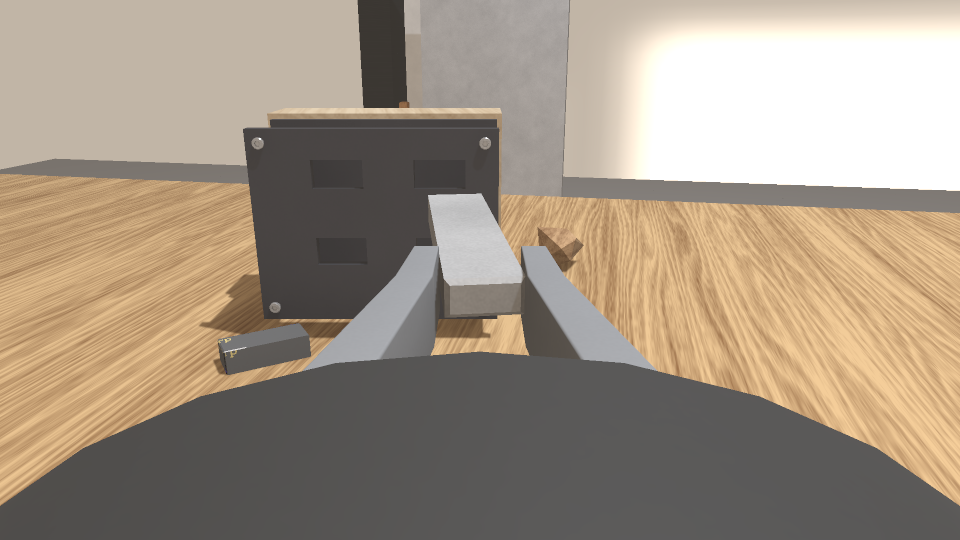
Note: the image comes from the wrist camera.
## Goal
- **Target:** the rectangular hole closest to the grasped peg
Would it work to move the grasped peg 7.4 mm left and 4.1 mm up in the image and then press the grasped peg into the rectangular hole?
Not yet. Tilt the grasped peg's rear end 7° left, pivoting on its tip. Then make that move, and slide it straight in.

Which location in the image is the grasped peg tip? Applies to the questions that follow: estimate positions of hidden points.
(454, 206)

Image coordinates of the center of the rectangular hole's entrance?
(439, 174)

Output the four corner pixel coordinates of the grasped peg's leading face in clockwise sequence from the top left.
(431, 197), (477, 196), (477, 215), (431, 217)

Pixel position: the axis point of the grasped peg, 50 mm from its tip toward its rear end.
(469, 249)

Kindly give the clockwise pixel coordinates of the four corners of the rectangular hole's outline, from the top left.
(413, 160), (465, 160), (465, 189), (414, 189)

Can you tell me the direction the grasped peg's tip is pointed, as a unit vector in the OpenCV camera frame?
[-0.12, -0.33, 0.94]

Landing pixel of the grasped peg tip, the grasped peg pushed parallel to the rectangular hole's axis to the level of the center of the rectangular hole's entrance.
(458, 184)

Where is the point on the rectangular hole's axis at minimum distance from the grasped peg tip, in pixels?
(433, 195)
